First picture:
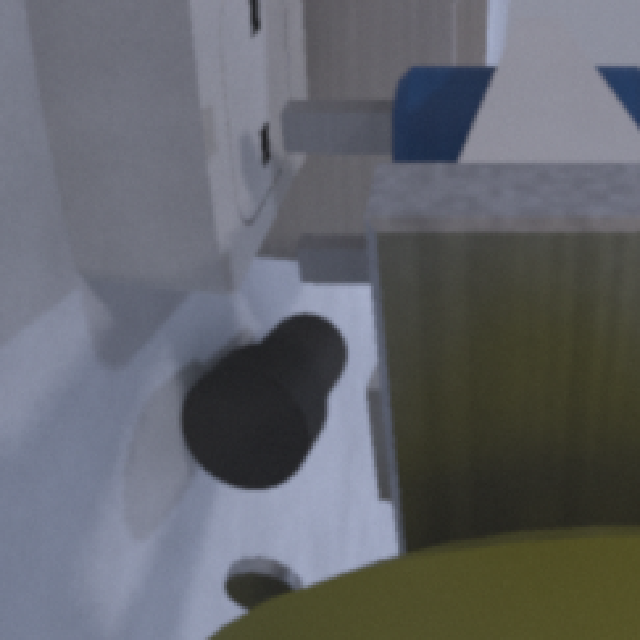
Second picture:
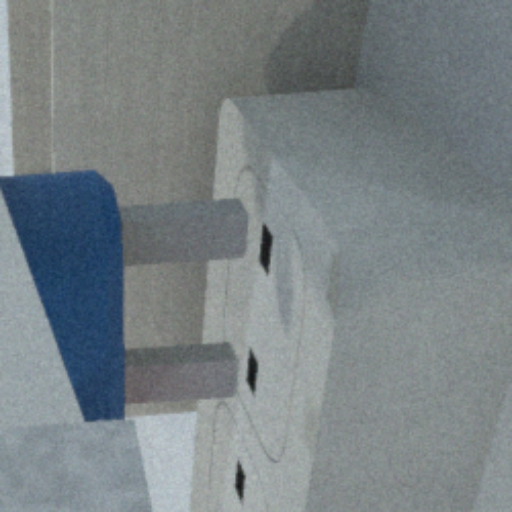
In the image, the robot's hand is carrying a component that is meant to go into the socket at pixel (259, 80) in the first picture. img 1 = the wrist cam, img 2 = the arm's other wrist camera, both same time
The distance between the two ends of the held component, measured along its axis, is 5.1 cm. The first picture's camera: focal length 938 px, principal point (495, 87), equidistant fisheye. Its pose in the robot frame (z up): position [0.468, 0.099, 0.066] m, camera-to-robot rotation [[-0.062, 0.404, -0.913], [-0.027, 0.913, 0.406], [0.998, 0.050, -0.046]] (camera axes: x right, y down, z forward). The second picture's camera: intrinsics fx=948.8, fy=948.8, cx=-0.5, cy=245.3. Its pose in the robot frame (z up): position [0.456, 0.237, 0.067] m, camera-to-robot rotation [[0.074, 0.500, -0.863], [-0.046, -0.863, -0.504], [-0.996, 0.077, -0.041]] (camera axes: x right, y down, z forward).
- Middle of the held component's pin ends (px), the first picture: (291, 195)
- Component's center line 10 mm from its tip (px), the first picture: (360, 196)
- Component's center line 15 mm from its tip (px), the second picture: (123, 309)

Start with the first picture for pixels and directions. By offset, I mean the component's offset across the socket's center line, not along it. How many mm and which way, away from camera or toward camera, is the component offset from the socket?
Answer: 6.5 mm toward the camera.
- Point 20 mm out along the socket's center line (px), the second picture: (124, 323)
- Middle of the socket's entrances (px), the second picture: (258, 312)
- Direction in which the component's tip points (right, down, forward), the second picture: [1.00, -0.07, -0.03]

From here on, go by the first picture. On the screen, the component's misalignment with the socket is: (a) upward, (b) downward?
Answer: (b) downward

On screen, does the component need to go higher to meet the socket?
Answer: Yes
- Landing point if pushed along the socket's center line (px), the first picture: (240, 191)

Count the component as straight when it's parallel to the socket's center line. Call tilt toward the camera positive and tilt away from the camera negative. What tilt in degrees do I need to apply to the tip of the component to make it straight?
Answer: -2°
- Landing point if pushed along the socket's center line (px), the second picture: (299, 297)
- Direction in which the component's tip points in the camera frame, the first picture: [-1.00, 0.00, 0.00]

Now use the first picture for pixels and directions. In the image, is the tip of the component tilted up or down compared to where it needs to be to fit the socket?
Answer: down

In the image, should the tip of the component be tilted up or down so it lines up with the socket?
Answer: up
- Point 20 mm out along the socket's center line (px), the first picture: (389, 87)
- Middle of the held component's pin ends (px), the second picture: (239, 301)

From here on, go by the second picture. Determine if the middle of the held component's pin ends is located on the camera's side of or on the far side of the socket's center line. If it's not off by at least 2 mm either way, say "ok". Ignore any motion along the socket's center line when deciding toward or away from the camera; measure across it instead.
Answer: Camera's side
